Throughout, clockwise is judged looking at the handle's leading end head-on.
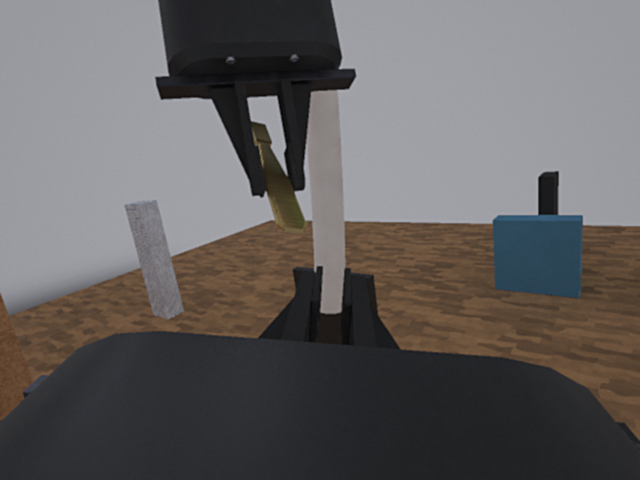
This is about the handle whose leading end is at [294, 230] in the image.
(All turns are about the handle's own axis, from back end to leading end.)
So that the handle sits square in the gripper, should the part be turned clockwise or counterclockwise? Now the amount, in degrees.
18° counterclockwise
